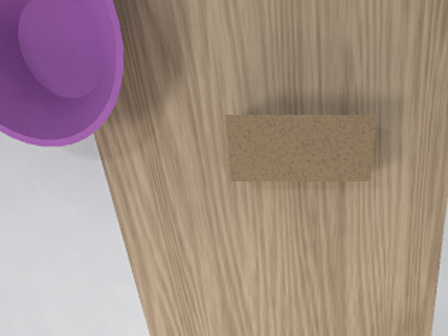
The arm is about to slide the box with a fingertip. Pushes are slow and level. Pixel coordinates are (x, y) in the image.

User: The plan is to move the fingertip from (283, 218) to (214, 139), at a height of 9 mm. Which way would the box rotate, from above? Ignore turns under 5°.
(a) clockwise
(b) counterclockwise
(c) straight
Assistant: a
